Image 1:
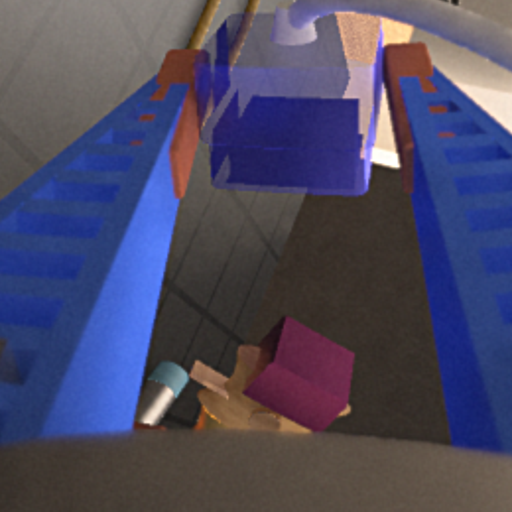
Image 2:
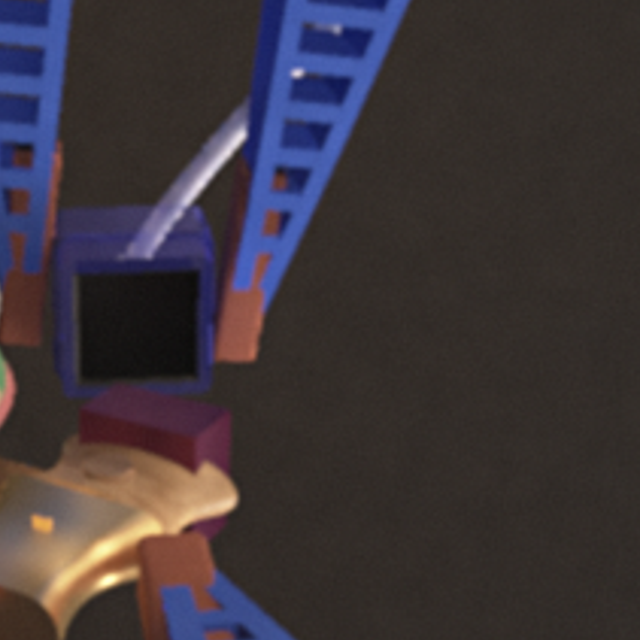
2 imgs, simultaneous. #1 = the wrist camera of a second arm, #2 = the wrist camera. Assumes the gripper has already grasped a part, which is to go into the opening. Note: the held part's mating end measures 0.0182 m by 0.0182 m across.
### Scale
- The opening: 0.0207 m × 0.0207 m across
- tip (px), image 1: [316, 358]
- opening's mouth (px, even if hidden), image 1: [298, 158]
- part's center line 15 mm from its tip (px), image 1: [277, 398]
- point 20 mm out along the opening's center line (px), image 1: [302, 247]
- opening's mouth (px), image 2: [136, 329]
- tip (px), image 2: [175, 451]
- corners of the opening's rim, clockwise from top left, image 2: [76, 277], [195, 272], [194, 378], [79, 383]
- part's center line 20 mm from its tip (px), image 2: [101, 508]
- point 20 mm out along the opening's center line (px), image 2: [145, 379]
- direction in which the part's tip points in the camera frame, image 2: [0.57, -0.19, 0.80]
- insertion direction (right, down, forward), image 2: [0.00, -0.27, 0.96]
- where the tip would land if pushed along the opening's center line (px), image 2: [149, 318]
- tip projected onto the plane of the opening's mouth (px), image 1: [308, 163]
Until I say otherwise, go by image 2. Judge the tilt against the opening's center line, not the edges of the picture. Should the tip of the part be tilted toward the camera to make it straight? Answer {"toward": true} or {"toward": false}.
{"toward": true}
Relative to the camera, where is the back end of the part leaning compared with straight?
Toward the camera
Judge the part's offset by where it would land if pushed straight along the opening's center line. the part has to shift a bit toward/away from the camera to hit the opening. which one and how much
away, 2 mm
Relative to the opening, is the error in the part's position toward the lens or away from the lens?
Toward the lens
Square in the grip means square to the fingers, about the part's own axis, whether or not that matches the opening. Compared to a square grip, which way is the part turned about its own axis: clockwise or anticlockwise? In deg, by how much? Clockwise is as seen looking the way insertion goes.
1° clockwise
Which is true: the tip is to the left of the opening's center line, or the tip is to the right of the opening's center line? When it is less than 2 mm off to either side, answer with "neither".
right
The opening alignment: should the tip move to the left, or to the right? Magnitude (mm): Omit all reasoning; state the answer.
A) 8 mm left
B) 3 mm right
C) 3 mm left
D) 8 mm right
C
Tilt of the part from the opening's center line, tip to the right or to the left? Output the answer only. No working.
right
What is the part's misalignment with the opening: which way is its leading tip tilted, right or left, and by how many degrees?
Right, 33 degrees
